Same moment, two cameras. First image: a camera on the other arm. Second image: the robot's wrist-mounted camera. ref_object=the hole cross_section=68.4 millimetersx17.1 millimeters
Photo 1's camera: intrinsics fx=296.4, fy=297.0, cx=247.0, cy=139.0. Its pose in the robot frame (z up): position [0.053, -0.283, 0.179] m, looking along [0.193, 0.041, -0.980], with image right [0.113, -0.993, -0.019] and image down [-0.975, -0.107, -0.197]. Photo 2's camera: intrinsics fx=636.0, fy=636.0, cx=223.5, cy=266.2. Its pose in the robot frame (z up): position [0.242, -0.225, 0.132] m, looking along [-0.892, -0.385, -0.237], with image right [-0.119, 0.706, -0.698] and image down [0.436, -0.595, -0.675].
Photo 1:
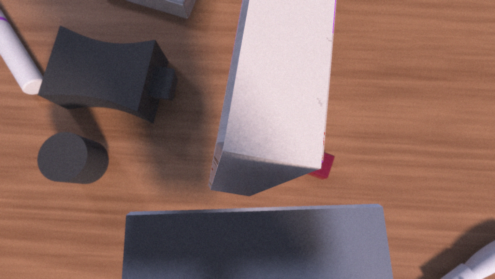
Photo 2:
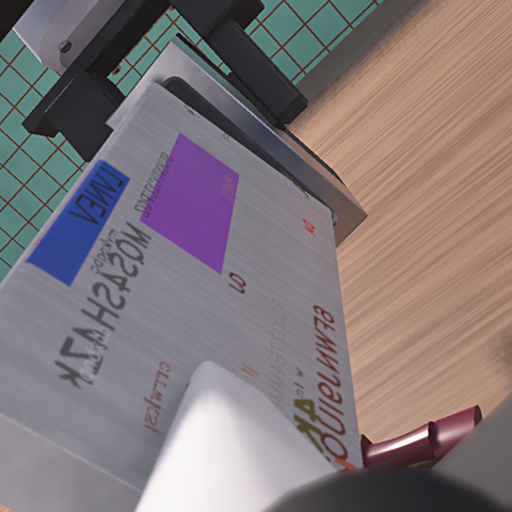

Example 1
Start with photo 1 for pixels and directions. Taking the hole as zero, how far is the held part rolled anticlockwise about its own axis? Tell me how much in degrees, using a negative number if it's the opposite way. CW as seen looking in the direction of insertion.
5
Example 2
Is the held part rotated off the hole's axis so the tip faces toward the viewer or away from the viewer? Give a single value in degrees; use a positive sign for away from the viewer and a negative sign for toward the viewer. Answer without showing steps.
-1
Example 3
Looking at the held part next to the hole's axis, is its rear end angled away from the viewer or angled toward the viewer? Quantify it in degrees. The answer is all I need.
1 degree away
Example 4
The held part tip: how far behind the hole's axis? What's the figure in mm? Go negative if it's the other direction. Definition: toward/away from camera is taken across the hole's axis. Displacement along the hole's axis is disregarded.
-4.3
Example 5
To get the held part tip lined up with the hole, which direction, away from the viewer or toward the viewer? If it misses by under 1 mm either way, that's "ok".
away
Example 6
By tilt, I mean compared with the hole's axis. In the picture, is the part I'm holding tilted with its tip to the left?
Yes
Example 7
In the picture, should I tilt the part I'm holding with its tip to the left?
No
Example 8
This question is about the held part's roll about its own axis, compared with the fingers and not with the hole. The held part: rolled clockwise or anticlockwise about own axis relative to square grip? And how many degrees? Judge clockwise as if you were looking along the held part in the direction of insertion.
0 degrees
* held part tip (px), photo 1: [241, 183]
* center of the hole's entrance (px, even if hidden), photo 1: [241, 212]
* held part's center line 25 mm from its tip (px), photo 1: [255, 92]
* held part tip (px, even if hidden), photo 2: [231, 167]
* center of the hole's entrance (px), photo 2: [241, 171]
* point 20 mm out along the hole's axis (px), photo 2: [244, 187]
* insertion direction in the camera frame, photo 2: [-0.02, -0.38, 0.92]
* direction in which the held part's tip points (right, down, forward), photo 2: [0.09, -0.51, 0.86]
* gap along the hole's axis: 6.8 mm
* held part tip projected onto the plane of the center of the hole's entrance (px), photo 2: [230, 162]
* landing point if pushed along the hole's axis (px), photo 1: [242, 212]
